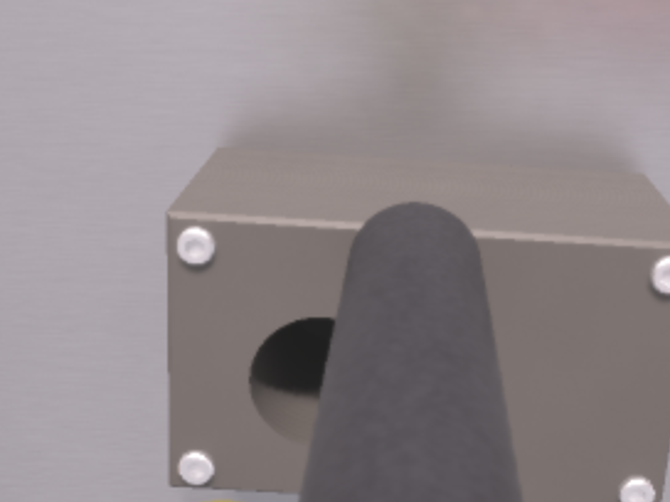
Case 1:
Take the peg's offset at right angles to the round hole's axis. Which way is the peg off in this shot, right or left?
It's off to the right.
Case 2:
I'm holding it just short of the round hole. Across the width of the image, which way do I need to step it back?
To the left.
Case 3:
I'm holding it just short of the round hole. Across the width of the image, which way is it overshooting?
To the right.
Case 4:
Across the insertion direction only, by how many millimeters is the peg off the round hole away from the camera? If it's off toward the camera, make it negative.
-25.8 mm
